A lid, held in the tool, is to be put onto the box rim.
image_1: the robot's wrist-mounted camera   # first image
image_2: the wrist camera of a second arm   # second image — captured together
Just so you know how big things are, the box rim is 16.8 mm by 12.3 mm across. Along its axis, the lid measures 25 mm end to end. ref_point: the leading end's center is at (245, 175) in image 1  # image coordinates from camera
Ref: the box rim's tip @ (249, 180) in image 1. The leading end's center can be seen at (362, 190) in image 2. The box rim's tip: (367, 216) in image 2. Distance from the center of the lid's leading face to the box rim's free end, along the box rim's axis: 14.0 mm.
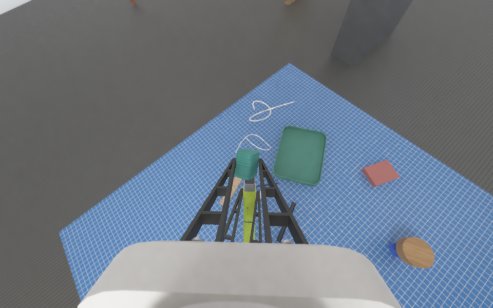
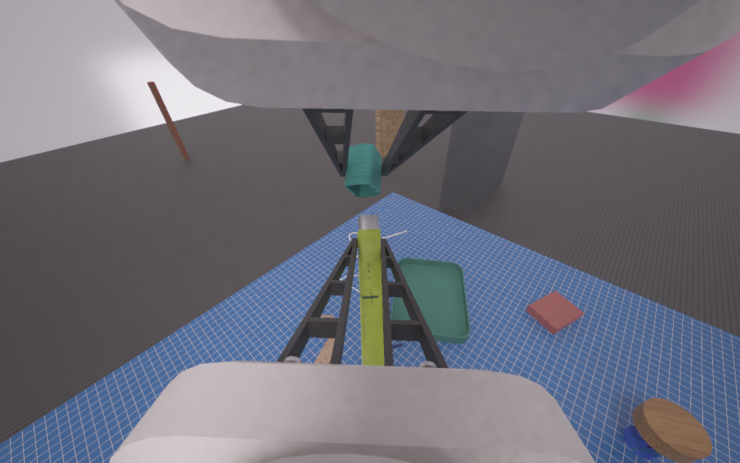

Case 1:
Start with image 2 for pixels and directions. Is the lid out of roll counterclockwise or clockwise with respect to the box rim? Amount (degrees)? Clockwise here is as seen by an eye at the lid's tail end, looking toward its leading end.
28° clockwise

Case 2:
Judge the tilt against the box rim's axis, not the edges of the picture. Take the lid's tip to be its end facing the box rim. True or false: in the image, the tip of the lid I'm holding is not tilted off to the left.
False

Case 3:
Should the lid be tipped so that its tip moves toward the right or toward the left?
Its tip should move toward the right.

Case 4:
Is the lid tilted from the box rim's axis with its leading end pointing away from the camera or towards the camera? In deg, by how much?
9° towards

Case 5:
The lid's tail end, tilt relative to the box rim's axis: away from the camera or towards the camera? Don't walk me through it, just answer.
Away

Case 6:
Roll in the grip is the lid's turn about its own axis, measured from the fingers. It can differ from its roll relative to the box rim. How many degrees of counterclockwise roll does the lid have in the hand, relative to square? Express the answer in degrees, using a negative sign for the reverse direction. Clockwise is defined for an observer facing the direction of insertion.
-27

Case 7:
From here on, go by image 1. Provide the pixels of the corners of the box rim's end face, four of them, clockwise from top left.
(244, 176), (255, 176), (255, 184), (243, 184)

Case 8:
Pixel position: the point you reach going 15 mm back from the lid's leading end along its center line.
(247, 161)

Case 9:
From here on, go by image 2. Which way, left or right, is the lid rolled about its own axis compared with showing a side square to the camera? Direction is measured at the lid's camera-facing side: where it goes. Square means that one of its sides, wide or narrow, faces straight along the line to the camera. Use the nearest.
Left

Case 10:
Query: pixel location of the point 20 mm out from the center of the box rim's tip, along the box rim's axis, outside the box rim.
(366, 186)

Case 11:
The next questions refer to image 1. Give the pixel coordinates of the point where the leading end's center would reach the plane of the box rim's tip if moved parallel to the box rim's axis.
(245, 187)

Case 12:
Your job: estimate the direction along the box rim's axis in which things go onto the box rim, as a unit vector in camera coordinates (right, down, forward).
[0.00, 0.92, 0.38]

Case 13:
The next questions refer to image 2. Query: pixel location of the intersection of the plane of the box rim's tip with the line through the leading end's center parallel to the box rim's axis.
(363, 213)

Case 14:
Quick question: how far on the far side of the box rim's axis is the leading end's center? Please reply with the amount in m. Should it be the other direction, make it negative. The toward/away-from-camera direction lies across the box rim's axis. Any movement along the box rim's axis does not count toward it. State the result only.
-0.0146

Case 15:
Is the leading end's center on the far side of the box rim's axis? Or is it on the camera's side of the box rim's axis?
Camera's side

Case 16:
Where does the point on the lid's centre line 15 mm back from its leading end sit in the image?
(364, 168)

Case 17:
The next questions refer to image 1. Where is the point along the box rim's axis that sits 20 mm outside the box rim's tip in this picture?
(249, 163)

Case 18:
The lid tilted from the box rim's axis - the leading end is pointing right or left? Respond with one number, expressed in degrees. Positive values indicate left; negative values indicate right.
6

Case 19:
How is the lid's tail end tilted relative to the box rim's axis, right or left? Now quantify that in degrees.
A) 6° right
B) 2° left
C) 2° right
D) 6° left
A
